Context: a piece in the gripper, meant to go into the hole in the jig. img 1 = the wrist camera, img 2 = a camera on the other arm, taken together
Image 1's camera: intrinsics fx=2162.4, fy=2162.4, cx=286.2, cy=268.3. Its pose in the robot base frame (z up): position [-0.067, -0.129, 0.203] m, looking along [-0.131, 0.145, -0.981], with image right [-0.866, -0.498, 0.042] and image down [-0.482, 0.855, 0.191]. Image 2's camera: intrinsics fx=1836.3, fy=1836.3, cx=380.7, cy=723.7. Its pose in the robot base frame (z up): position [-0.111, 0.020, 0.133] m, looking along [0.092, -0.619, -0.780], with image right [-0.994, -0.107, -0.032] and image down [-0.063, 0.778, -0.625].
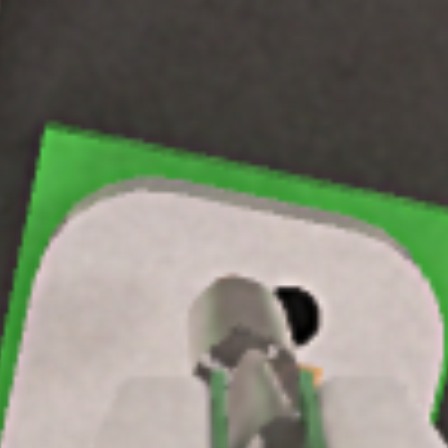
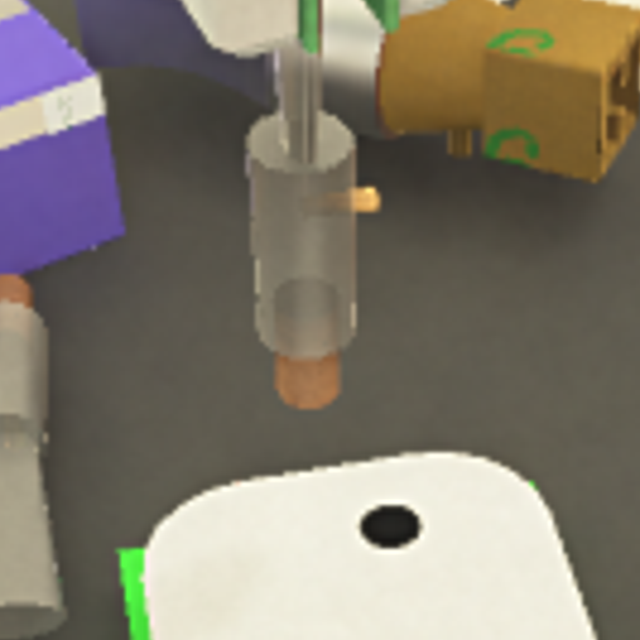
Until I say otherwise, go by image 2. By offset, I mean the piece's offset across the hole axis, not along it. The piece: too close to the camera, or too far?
Too far

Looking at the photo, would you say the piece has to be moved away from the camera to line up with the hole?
No

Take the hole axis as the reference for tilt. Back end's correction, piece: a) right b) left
b

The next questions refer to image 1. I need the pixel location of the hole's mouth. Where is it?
(289, 317)

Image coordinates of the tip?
(232, 306)

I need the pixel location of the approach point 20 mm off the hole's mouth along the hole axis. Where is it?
(299, 370)

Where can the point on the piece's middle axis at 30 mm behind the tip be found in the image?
(251, 410)

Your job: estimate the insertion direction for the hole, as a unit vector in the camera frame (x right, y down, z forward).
[-0.04, -0.19, 0.98]

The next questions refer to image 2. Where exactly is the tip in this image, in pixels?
(308, 388)

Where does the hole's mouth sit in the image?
(390, 526)

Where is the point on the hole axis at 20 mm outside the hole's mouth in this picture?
(383, 354)

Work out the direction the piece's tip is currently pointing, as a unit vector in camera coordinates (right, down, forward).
[0.00, 0.61, 0.79]

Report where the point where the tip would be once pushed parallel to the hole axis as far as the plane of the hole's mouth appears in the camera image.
(319, 514)

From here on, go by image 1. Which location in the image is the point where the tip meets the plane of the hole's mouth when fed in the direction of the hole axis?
(229, 271)

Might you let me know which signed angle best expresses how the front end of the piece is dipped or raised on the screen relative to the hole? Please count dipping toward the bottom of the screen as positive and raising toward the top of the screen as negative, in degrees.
-2°

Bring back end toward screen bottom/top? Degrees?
Toward screen top, 2°

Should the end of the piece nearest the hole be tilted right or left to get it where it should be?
right

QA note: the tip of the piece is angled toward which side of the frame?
Left
